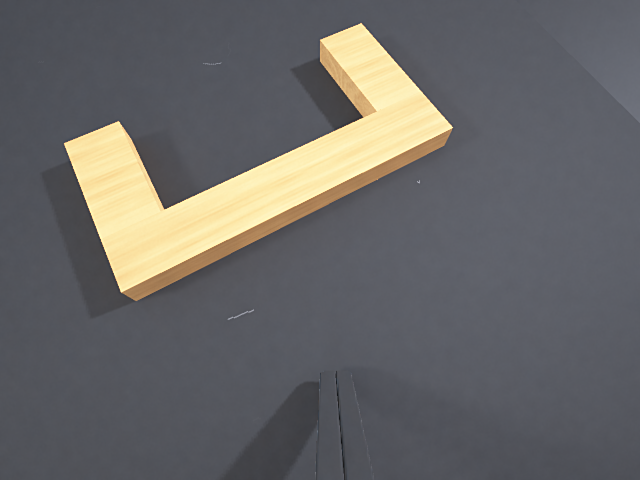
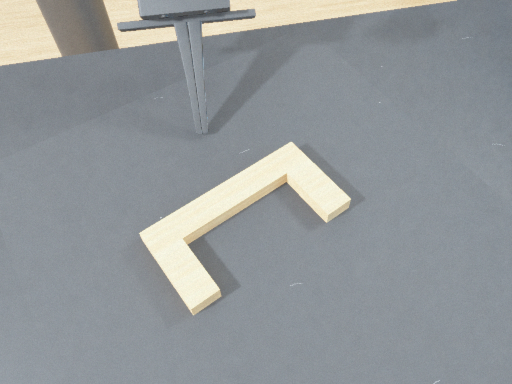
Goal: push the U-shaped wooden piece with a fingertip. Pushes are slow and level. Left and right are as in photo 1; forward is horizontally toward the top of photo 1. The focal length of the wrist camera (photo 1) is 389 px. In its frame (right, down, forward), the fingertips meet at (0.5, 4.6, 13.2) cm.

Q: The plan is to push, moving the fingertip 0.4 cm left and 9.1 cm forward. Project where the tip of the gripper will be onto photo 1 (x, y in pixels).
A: (323, 153)

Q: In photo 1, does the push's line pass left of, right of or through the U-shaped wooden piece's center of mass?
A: Right of it

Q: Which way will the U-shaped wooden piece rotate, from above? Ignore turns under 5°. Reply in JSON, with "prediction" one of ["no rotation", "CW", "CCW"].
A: {"prediction": "CCW"}
